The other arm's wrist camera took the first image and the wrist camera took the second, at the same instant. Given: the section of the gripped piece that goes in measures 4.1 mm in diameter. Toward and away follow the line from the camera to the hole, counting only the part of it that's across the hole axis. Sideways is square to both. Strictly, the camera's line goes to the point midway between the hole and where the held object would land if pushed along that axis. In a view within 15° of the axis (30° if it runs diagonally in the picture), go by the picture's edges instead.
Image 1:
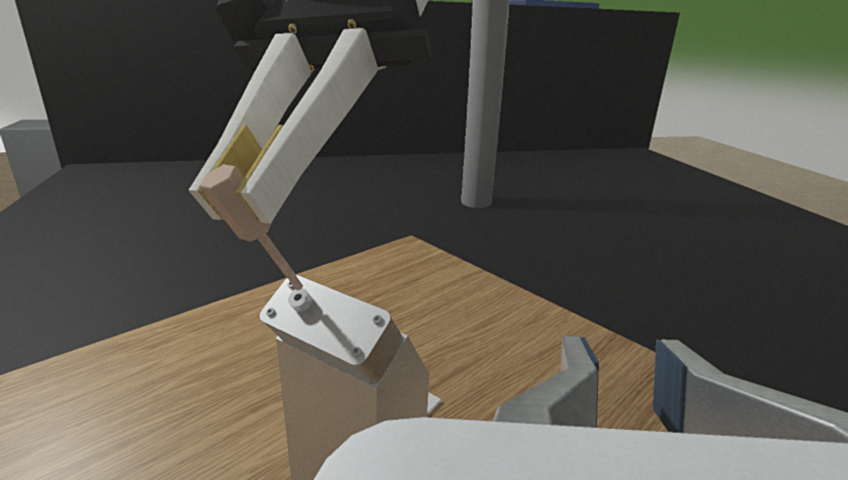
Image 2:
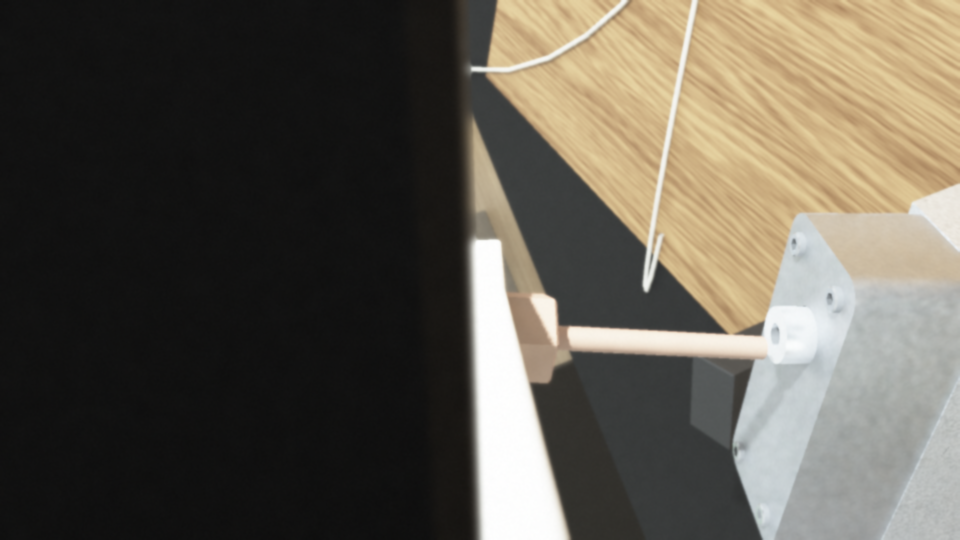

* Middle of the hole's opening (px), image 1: [297, 297]
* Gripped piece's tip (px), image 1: [299, 287]
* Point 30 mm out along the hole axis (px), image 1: [267, 260]
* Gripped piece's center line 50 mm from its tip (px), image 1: [242, 209]
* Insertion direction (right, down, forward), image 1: [0.25, 0.61, 0.75]
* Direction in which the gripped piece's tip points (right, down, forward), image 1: [0.30, 0.70, 0.65]
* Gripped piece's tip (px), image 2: [762, 348]
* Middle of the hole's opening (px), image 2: [775, 335]
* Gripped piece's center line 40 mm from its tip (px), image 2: [540, 337]
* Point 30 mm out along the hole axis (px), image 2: [609, 333]
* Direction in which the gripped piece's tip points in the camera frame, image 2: [0.99, 0.06, 0.14]
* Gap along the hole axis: 3.4 mm
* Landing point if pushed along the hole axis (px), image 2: [781, 348]
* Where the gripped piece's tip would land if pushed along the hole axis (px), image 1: [302, 291]
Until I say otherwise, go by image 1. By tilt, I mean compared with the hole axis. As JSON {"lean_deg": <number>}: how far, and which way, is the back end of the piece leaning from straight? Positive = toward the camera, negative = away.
{"lean_deg": -8}
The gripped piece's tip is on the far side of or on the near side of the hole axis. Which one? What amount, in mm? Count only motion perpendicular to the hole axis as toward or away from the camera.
Far side, 1.2 mm
